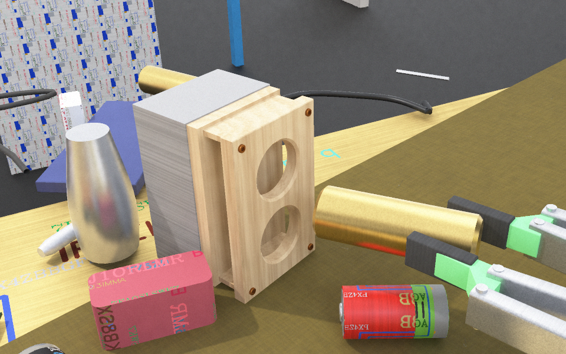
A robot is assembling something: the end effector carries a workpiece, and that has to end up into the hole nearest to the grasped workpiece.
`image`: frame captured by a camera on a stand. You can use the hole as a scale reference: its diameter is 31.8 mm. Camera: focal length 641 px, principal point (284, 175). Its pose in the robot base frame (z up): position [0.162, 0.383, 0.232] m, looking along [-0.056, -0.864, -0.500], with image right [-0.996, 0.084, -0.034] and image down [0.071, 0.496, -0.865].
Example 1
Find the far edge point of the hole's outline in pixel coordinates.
(294, 177)
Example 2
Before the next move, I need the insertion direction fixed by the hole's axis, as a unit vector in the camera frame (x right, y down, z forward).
[-0.76, -0.30, 0.57]
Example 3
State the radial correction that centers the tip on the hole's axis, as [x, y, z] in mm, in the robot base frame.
[-3.1, -3.1, 10.6]
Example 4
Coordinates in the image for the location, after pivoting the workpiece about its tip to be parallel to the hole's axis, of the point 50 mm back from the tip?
(409, 247)
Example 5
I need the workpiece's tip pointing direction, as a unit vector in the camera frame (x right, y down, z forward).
[-0.92, -0.18, 0.36]
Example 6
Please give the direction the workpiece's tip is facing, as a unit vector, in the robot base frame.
[0.88, -0.48, 0.00]
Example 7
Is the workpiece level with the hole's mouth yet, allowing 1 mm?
no
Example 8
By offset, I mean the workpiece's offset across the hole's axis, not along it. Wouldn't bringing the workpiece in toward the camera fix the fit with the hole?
Yes
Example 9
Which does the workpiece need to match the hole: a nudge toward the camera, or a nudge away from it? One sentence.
It needs a nudge toward the camera.
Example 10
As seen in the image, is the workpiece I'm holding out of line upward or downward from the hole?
downward
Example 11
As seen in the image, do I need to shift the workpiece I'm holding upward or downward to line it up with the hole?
upward
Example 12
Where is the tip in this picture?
(320, 210)
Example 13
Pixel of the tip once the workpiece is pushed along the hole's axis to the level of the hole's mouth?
(274, 191)
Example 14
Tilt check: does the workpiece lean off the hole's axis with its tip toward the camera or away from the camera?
toward
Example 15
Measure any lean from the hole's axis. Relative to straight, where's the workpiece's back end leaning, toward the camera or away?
It's leaning away from the camera.
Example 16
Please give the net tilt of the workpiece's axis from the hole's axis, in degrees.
17 degrees
